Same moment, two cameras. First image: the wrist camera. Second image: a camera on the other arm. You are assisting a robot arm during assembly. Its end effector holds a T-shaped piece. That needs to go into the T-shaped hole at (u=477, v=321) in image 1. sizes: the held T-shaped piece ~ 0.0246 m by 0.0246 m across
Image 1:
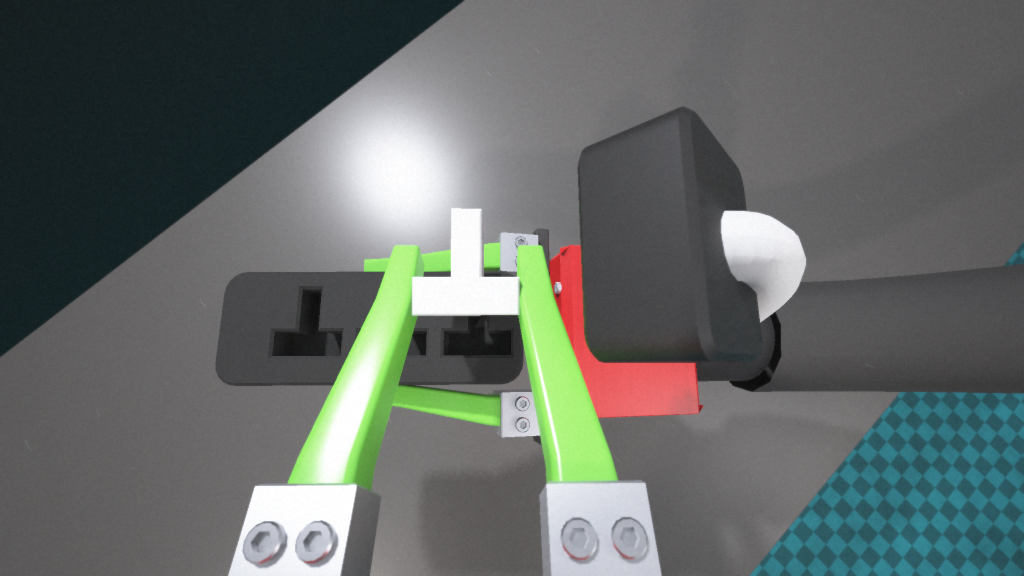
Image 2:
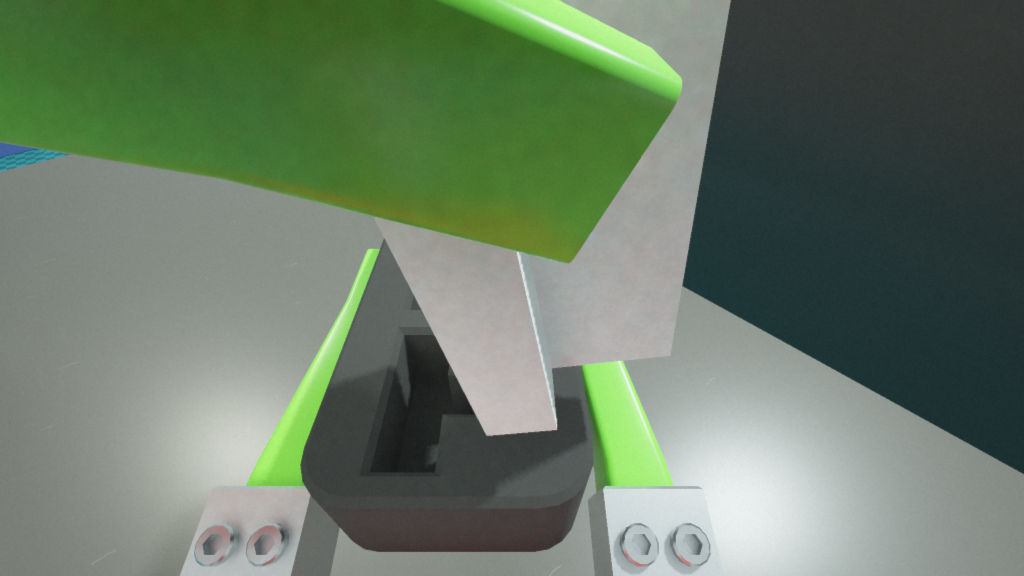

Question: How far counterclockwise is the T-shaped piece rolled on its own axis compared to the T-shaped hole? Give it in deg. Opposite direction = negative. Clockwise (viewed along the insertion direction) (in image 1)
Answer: 0
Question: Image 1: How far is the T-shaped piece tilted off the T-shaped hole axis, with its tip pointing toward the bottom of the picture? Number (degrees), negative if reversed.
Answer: -10
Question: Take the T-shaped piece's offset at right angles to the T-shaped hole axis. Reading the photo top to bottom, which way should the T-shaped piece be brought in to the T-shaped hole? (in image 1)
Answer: Toward the bottom
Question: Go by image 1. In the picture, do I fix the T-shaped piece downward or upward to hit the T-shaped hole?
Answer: Fix it downward in the picture.
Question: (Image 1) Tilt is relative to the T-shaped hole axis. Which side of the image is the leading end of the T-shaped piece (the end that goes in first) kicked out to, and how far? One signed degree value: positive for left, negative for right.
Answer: 2°
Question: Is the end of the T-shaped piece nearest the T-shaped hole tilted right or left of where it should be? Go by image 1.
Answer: left
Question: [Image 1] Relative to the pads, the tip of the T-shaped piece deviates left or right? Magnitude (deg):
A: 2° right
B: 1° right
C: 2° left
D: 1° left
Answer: C
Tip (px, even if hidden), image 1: (473, 272)
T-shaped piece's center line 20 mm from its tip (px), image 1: (471, 269)
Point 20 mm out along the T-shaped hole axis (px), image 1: (473, 314)
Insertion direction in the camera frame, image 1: [-0.02, 0.19, 0.98]
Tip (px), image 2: (574, 346)
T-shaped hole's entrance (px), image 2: (465, 390)
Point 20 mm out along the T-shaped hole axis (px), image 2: (453, 302)
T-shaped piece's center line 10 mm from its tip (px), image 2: (568, 300)
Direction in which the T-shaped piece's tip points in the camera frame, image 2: [0.18, 0.69, 0.70]
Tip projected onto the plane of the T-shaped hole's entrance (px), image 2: (567, 386)
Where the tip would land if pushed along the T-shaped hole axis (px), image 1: (475, 278)
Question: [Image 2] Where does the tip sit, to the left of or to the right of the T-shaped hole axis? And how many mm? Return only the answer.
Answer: 16 mm right
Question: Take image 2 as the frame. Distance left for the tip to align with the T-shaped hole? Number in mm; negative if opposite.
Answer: 16
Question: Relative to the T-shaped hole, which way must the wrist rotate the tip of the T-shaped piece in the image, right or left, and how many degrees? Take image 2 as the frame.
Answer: Left, 10 degrees
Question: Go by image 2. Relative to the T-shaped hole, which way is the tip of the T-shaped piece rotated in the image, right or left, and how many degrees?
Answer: Right, 10 degrees
